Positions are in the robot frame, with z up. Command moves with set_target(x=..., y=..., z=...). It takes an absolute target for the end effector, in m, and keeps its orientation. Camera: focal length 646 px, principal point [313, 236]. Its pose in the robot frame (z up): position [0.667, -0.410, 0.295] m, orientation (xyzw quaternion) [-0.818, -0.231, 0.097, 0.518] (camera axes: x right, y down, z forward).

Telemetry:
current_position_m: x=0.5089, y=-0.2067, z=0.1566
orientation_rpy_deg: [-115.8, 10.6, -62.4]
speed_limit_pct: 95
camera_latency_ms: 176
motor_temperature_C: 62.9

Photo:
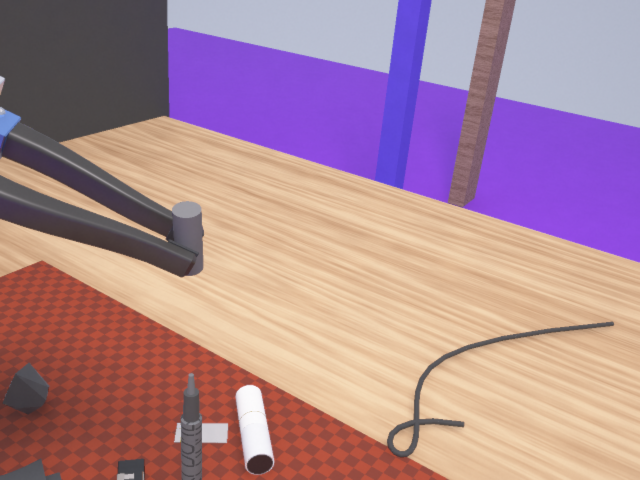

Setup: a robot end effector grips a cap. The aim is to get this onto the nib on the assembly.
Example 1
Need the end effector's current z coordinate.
0.1566 m
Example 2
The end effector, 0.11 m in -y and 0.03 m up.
set_target(x=0.5089, y=-0.3167, z=0.1866)
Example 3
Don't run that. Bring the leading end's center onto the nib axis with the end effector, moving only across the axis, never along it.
set_target(x=0.5078, y=-0.2047, z=0.1566)
